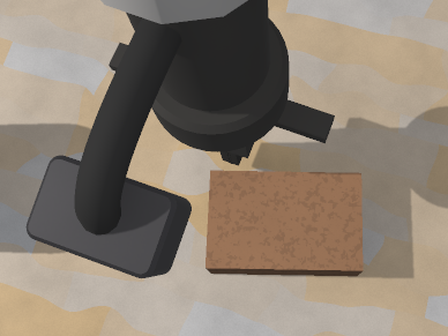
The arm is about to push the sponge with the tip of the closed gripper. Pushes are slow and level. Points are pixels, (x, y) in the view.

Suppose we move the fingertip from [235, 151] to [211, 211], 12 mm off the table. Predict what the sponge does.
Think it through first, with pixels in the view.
In the view, it goes mostly down.
The center of mass is at [285, 224].
The push's line passes left of the center of mass.
Pushing down, left of the center of mass, turns it counterclockwise.
Answer: It slides, and turns counterclockwise by about 25° (seen from above).
